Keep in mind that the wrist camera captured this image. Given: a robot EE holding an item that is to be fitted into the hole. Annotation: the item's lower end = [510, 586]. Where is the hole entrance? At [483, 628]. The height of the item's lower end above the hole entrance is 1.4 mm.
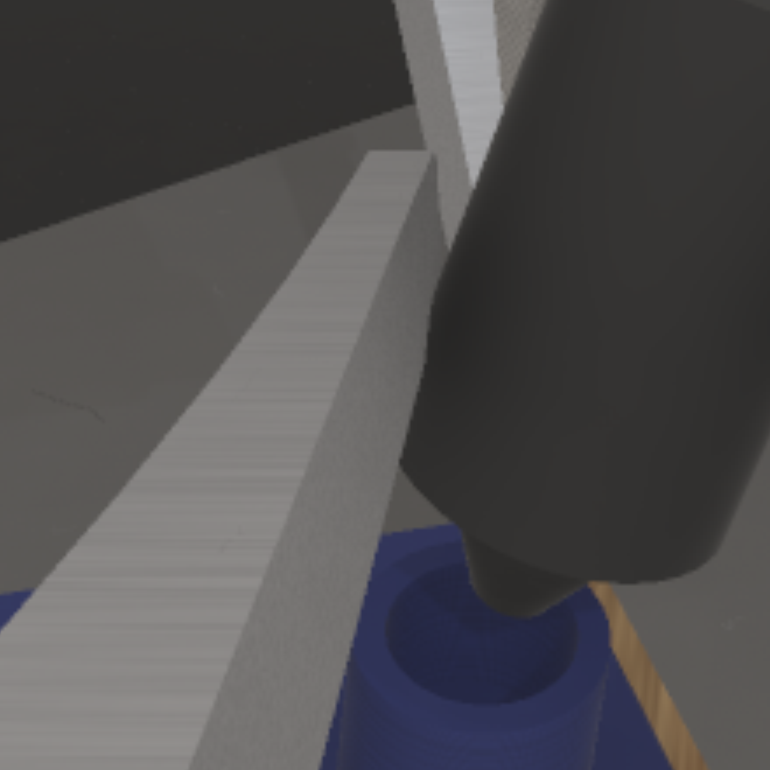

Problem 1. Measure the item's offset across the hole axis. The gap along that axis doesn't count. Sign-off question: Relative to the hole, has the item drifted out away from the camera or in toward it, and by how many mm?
Out away from the camera, 4.5 mm

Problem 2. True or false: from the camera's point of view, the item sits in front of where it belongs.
False

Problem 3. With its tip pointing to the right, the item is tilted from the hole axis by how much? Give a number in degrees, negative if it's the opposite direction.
-13

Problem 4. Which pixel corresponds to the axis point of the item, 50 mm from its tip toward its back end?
[690, 151]

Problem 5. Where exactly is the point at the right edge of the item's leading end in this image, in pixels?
[548, 599]

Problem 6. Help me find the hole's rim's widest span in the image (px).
193 px

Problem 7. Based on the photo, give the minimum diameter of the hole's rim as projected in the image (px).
143 px

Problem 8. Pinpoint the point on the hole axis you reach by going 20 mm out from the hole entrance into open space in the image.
[506, 453]

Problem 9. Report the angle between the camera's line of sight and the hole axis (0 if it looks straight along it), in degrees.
48°

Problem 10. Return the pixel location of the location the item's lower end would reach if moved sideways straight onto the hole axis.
[484, 616]

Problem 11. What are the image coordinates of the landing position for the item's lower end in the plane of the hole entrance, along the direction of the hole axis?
[508, 598]

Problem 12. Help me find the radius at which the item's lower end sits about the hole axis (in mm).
4.9 mm
